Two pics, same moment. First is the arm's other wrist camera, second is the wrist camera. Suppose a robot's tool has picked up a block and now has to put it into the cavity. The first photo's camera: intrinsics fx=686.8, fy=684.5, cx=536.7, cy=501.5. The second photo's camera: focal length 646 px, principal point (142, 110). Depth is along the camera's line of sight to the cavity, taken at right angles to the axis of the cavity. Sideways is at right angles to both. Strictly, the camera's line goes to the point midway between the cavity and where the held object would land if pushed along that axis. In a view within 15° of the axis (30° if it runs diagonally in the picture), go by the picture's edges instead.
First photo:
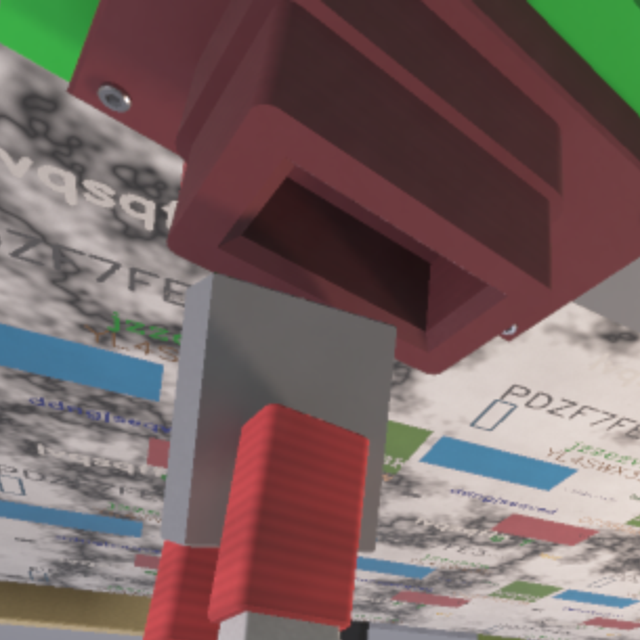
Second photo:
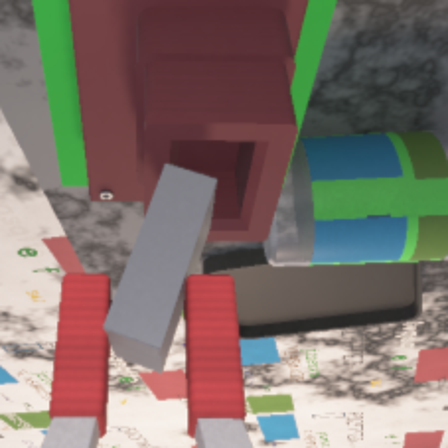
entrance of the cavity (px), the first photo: (369, 272)
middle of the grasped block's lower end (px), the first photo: (297, 307)
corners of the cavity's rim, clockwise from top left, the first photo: (293, 177), (488, 296), (425, 342), (238, 247)
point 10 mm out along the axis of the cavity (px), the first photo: (362, 332)
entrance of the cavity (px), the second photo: (212, 189)
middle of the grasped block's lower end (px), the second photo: (189, 196)
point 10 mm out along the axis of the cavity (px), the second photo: (215, 230)
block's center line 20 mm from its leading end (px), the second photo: (156, 290)
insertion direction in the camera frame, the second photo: [0.01, -0.75, 0.66]
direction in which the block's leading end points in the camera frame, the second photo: [0.34, -0.81, 0.47]
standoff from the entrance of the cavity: 6.4 mm
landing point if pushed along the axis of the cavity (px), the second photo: (188, 170)
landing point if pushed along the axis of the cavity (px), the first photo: (303, 269)
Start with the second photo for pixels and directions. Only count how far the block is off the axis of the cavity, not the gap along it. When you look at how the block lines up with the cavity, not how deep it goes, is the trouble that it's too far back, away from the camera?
No
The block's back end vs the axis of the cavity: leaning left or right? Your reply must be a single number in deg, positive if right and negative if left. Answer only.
-20.5
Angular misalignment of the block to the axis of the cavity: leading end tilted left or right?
right
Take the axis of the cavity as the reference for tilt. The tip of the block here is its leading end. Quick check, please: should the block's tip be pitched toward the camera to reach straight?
No
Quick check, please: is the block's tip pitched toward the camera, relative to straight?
Yes
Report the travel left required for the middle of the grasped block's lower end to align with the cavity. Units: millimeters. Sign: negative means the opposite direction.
-4.9
